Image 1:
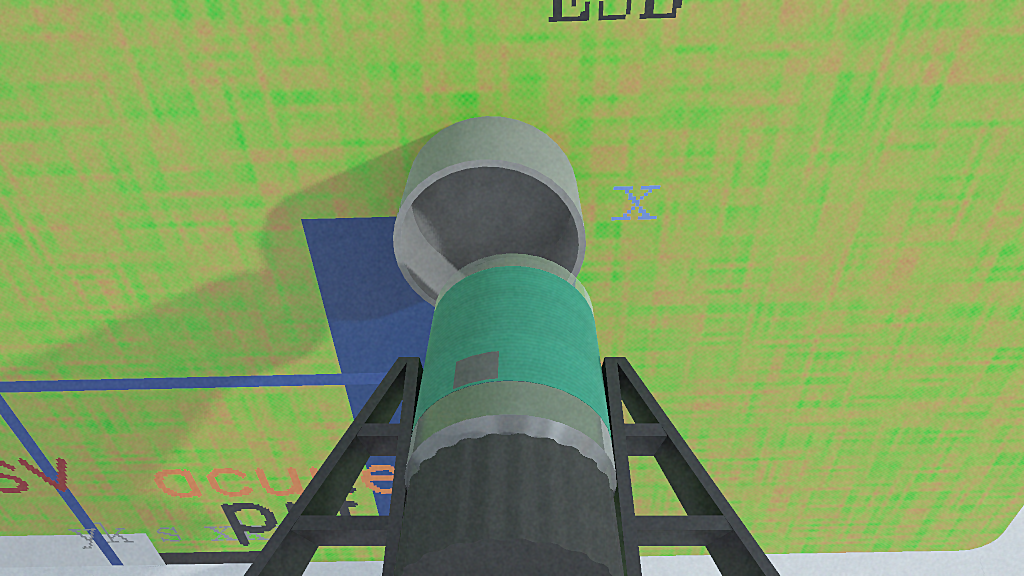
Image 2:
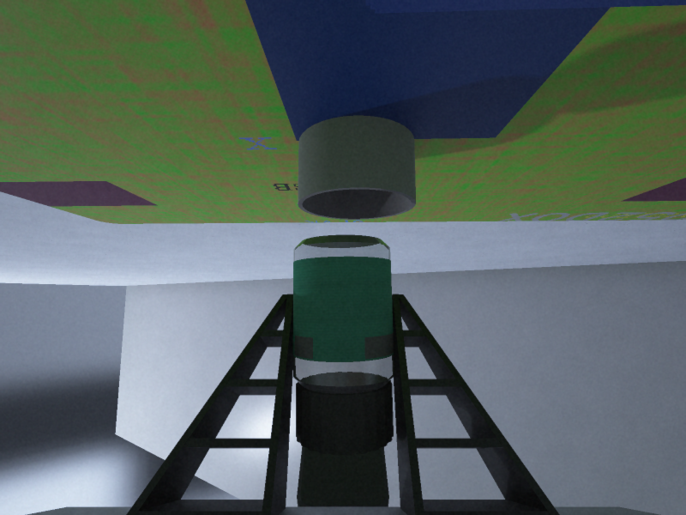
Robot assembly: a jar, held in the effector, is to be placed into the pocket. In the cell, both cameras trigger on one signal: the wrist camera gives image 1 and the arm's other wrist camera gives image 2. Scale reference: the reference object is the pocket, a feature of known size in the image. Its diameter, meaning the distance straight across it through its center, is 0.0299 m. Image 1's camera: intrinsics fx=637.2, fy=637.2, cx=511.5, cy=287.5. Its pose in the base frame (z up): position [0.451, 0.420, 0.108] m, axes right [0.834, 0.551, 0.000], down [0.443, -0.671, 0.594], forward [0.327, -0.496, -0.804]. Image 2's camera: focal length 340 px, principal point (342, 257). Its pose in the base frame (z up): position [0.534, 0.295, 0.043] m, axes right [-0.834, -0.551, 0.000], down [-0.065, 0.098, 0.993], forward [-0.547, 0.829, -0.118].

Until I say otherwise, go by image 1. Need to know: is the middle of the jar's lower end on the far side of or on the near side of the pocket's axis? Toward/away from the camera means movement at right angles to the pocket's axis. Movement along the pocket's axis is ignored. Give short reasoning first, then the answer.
Image 1: leading end at (513, 311), pocket at (489, 248)
Image 2: leading end at (341, 242), pocket at (356, 206)
Let g be the gap along the axis, d the offset away from image 1's camera, and s the offset to the right in image 1
s ≈ 4.2 mm
In image 1 it looks 9.9 mm out along the axis: 0.54 g + 0.84 d - 0.03 s = 9.9
In image 2 it looks 9.1 mm out along the axis: 0.96 g - 0.26 d - 0.02 s = 9.1
Solving: g = 10.9 mm, d = 4.9 mm
Final answer: Far side
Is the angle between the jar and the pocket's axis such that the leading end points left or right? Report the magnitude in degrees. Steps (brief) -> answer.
Leading end at (513, 311)
30 mm back along its center line: (510, 466)
If it were straight, that would be at (514, 466)
The difference has a component of 3.7 px left
At about 8.26 px/mm, that's 3.7 / 8.26 = 0.4 mm
Its rear end leans asin(0.4 / 30) = 1° that way, so its leading end points right
Final answer: 1° right
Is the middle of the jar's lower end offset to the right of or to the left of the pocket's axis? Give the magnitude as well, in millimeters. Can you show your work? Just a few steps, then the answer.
Leading end at (513, 311), pocket at (489, 248)
Gap along the axis ≈ 10.9 mm
Pushed straight in, it lands at (513, 272)
Its miss has a component of 24.6 px right
Scale that way ≈ 5.87 px/mm
Offset = 24.6 / 5.87 = 4.2 mm
Final answer: 4.2 mm right
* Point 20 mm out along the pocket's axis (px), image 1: (485, 324)
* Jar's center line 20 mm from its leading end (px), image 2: (342, 320)
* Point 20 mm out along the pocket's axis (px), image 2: (356, 278)
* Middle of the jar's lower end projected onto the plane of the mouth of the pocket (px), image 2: (341, 201)
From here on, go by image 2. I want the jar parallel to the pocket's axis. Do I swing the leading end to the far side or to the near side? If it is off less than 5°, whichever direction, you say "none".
none
